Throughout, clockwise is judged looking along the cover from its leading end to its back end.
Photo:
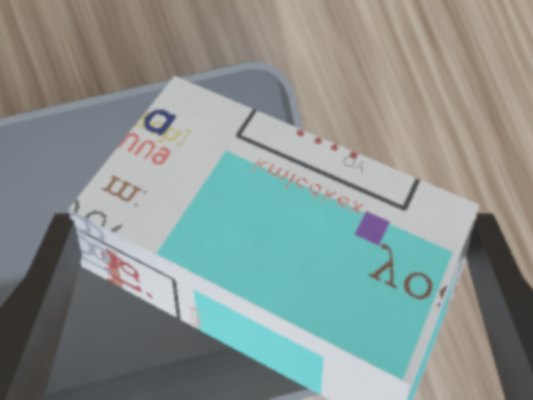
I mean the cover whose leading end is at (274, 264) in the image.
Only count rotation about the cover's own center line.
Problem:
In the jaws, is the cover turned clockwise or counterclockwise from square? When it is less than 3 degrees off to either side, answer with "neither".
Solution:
counterclockwise
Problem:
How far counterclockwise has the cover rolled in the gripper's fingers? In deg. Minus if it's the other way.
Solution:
28
